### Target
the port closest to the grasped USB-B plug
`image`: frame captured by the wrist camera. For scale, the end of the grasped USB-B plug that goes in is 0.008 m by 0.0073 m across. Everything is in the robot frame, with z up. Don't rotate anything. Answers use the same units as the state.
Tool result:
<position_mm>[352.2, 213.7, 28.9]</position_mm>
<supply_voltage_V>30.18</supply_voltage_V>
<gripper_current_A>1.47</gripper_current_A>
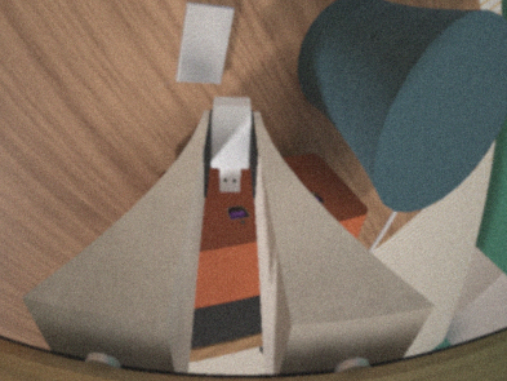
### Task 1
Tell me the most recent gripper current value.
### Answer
1.47 A
